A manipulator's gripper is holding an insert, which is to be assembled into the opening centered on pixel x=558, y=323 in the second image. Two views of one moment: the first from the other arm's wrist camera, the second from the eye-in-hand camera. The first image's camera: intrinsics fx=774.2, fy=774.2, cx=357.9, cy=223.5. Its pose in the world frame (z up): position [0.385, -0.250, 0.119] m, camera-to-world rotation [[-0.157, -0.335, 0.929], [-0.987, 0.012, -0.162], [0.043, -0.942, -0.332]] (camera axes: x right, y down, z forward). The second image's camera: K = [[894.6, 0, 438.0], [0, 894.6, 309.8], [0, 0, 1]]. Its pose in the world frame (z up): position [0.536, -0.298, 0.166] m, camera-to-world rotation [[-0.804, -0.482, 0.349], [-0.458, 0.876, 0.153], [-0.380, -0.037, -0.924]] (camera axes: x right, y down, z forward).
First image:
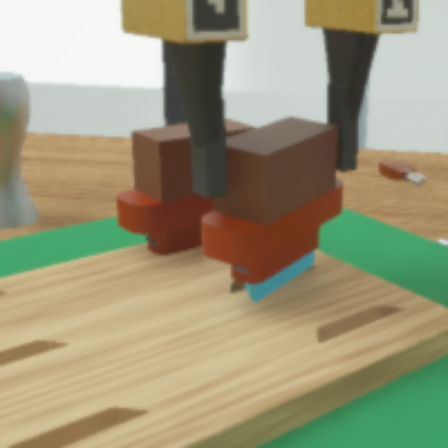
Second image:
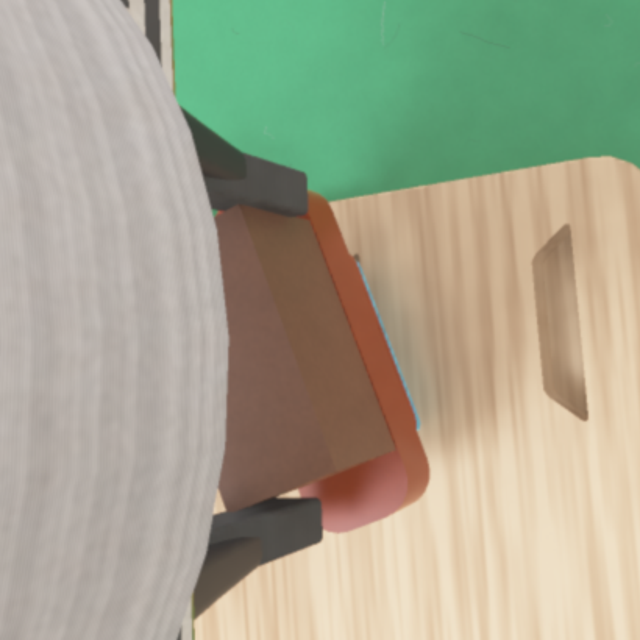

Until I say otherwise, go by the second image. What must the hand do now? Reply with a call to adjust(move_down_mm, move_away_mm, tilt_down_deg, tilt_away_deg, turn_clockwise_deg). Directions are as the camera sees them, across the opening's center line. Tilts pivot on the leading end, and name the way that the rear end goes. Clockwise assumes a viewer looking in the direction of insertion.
adjust(-5.2, -32.6, -1, 3, 17)
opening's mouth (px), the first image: (356, 320)
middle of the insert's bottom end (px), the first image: (276, 280)
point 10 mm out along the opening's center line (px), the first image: (357, 286)
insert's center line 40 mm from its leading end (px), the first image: (278, 151)
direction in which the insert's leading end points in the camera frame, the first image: [-0.06, 0.92, 0.38]
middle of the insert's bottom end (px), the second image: (374, 349)
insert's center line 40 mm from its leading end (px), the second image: (253, 357)
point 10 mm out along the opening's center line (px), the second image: (541, 321)
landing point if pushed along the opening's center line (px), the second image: (376, 349)
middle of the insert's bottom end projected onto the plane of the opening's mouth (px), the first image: (276, 283)

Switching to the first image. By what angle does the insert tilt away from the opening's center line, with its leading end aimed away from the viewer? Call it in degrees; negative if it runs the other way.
+3

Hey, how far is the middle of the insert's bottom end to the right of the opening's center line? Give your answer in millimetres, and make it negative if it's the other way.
-23

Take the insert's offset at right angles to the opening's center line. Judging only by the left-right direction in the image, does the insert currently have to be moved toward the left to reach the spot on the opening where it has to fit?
No

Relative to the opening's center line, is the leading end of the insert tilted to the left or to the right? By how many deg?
left, 1 deg
